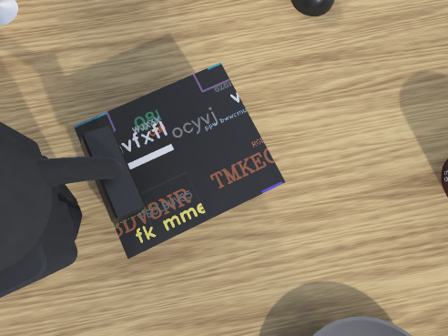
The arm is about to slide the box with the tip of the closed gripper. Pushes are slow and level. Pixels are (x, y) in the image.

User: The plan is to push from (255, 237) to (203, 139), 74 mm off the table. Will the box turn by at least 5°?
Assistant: Yes
